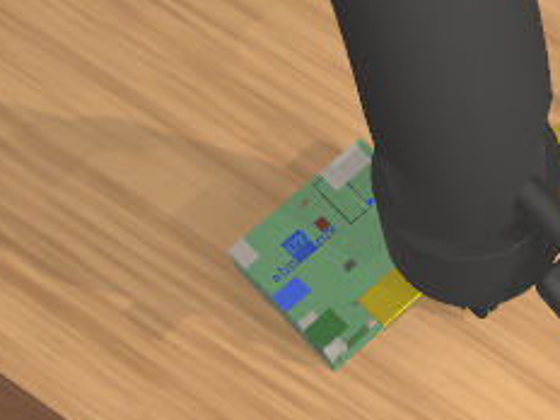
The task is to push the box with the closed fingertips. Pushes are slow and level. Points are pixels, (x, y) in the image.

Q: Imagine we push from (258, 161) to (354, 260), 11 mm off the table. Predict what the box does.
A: It slides along with almost no turn.
